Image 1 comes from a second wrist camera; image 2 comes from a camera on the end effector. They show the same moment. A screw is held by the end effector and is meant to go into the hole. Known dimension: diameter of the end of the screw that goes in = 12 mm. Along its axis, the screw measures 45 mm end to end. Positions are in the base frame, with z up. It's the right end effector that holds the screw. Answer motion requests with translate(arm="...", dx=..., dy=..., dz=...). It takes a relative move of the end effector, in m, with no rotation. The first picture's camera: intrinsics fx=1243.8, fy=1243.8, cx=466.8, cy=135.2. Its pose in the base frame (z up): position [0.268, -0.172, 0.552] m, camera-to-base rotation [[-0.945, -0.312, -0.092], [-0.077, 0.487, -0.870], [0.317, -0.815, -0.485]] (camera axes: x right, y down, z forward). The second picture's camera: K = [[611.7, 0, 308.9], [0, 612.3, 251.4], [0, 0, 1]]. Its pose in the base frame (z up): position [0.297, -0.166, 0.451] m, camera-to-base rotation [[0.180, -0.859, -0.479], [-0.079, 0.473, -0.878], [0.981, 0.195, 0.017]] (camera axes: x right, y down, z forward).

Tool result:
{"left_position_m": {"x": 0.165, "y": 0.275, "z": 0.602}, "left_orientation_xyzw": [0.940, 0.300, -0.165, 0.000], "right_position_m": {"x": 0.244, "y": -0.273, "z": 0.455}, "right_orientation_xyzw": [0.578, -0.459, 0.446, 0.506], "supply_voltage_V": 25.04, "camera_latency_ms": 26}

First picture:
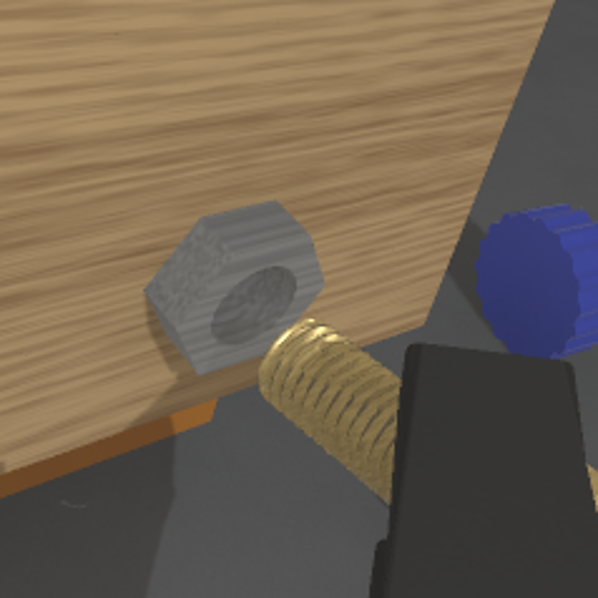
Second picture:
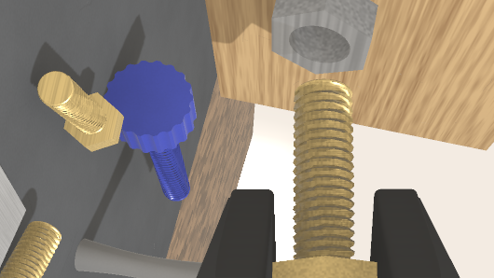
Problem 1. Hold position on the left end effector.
translate(arm="left", dx=0.000, dy=0.000, dz=0.000)
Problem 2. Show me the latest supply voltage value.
25.04 V
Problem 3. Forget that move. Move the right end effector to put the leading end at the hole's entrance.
translate(arm="right", dx=0.007, dy=-0.011, dz=-0.003)
